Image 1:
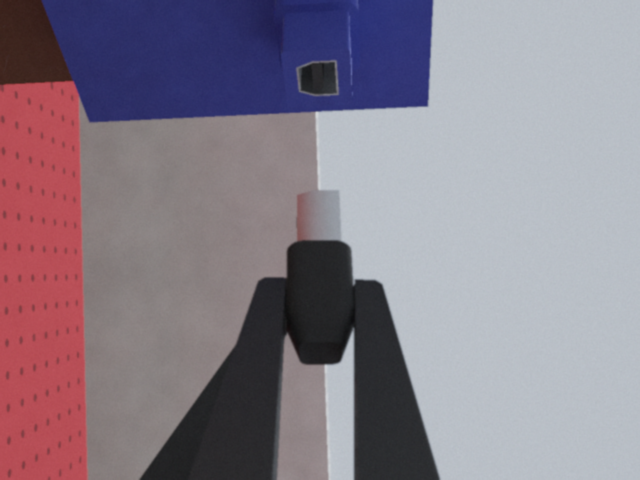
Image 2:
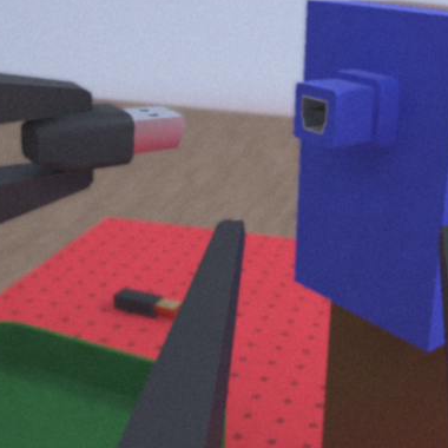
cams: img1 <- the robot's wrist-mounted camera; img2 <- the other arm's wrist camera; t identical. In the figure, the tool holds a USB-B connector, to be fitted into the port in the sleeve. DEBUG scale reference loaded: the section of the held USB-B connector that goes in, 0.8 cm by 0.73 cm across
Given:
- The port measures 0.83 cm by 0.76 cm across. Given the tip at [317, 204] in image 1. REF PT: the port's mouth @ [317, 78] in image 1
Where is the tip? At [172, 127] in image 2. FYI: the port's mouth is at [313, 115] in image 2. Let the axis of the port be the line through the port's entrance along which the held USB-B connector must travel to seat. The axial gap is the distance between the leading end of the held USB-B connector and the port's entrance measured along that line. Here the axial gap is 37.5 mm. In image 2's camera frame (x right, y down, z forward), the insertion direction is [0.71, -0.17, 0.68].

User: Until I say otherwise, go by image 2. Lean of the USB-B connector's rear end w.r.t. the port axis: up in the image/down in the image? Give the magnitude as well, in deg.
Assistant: 1 deg up
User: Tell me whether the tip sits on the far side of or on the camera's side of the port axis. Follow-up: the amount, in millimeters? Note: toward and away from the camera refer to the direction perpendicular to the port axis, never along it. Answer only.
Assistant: 2.5 mm to the far side
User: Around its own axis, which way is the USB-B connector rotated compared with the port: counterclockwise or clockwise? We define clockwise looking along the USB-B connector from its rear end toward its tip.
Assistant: clockwise
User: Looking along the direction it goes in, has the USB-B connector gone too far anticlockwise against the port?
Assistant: No
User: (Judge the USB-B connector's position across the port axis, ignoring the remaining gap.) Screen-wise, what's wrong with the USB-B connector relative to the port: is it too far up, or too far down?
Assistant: It's too far up on the screen.
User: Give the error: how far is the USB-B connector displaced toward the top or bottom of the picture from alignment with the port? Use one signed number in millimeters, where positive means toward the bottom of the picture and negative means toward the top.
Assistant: -1.3 mm
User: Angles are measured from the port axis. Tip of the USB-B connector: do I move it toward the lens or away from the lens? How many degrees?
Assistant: Toward the lens, 2°
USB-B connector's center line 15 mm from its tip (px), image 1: [319, 274]
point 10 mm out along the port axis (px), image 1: [317, 111]
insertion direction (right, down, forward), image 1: [0.01, -0.77, 0.64]
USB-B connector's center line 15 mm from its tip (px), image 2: [105, 134]
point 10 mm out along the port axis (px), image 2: [282, 119]
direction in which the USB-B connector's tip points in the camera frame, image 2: [0.69, -0.16, 0.71]
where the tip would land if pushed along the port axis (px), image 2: [306, 110]
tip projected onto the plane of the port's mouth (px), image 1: [319, 68]
